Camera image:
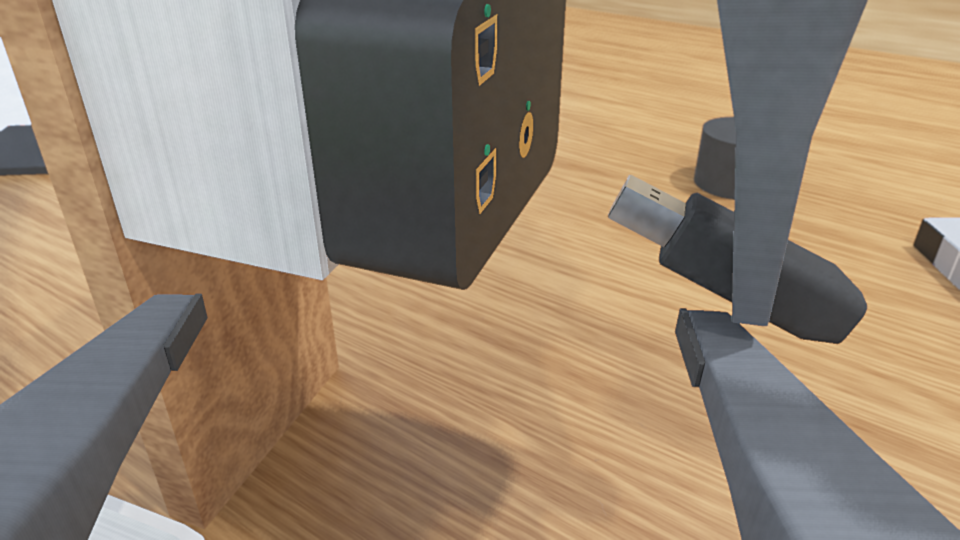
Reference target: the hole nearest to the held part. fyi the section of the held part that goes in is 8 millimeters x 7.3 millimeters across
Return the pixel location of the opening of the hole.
(486, 182)

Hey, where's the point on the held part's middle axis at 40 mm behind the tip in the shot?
(813, 299)

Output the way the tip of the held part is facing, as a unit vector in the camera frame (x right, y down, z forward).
[-0.88, -0.48, 0.08]

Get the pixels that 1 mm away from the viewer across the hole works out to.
1.6

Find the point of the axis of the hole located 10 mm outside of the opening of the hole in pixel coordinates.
(537, 190)

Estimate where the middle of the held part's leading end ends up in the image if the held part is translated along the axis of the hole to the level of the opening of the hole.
(496, 177)

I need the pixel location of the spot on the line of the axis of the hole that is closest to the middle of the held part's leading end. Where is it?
(612, 202)

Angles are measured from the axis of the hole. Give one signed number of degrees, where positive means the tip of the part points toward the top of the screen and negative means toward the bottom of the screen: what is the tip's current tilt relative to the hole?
19

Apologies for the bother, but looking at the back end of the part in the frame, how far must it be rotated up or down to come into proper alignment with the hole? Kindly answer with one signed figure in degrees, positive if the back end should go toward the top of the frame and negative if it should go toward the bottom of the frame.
+19°

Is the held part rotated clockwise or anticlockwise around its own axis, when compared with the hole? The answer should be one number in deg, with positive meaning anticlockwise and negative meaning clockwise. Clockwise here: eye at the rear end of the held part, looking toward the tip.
-9

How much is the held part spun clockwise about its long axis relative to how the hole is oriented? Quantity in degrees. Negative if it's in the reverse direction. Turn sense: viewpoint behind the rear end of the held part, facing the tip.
9

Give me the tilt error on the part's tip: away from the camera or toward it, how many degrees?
Toward the camera, 10°

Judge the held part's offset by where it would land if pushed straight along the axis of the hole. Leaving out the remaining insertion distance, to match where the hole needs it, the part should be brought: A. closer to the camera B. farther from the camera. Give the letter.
A
